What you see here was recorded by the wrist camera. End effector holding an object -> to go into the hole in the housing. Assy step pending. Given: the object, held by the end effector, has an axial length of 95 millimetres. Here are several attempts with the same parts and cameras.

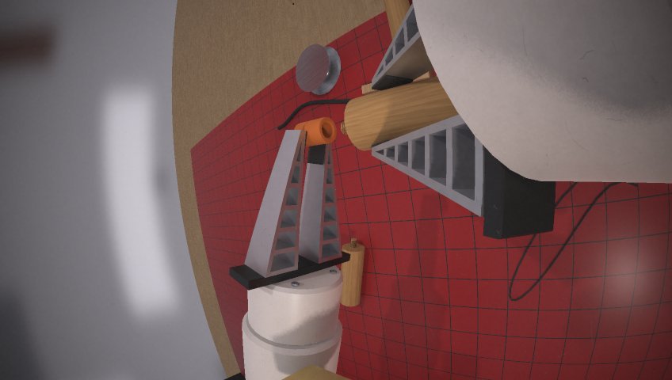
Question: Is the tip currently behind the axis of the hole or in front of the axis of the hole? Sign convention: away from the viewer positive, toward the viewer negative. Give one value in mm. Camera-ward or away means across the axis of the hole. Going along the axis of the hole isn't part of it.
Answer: 2
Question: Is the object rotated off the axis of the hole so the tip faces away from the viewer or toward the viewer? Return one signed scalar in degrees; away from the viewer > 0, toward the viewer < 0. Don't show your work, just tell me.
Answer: -0.9
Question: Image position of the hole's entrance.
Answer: (328, 129)

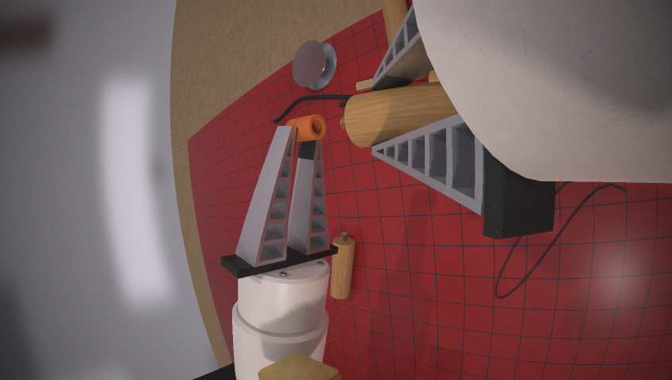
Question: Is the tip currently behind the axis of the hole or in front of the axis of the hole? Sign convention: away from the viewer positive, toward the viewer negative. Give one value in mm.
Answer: 1
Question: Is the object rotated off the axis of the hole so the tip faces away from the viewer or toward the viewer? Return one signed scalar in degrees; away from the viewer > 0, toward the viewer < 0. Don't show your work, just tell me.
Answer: 0.0
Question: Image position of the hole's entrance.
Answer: (318, 126)

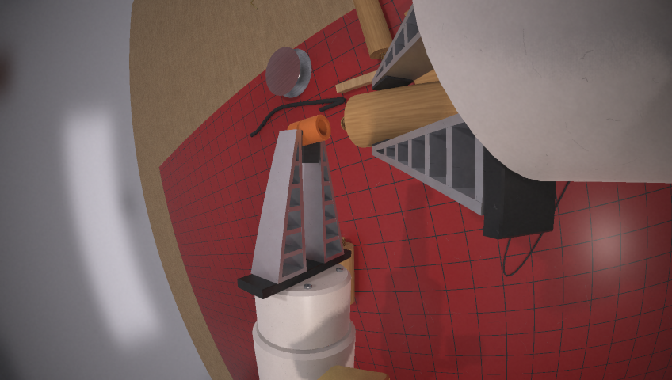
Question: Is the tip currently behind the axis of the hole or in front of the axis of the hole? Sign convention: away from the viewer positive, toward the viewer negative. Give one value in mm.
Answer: 3
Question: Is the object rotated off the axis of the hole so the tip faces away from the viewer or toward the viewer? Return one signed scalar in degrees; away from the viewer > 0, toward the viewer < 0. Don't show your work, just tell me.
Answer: 8.7
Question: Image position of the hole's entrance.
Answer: (323, 127)

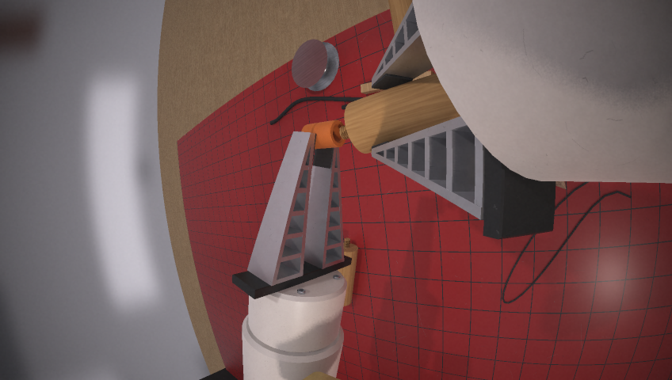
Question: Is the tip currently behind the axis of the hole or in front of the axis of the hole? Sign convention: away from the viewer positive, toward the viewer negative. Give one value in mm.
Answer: 0
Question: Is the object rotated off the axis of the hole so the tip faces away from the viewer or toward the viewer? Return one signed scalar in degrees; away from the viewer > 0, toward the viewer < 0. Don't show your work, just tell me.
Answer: -2.5
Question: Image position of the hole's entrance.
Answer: (338, 133)

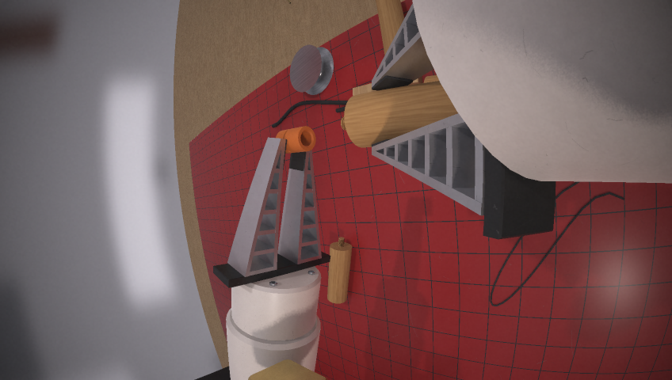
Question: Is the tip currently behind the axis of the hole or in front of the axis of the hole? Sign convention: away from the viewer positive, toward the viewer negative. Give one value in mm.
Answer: 7
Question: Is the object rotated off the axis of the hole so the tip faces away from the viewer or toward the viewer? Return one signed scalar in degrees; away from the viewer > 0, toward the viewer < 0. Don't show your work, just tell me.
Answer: 0.0
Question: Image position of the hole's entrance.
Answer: (307, 138)

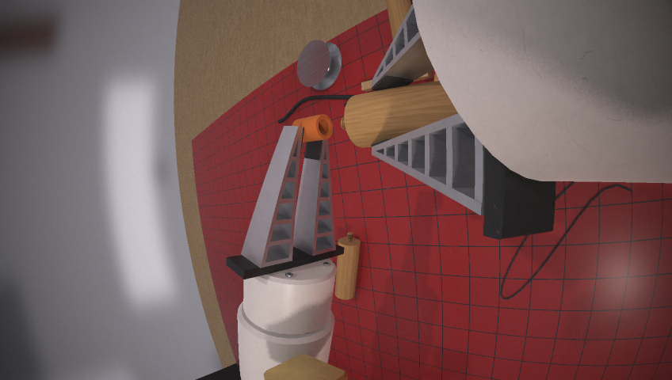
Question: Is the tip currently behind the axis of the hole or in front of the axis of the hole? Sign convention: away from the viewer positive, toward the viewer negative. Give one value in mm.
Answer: 0
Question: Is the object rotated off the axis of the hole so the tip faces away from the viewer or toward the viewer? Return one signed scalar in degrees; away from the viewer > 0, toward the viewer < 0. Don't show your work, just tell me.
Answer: 0.0
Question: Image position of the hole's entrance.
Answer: (324, 126)

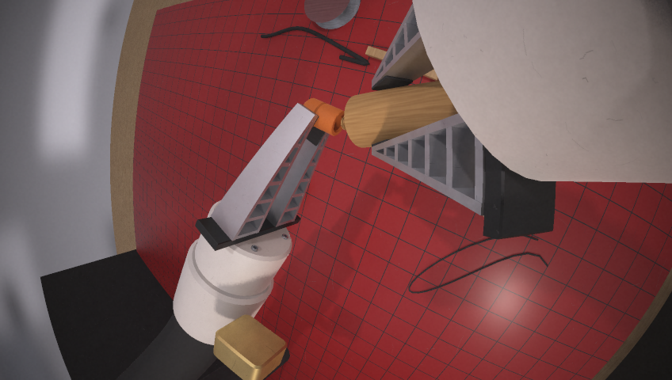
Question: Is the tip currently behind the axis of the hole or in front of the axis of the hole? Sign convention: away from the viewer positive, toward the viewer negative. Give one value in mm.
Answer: 1
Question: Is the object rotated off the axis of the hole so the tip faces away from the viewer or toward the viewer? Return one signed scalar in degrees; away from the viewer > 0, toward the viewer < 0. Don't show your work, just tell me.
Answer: 19.2
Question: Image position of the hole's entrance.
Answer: (339, 123)
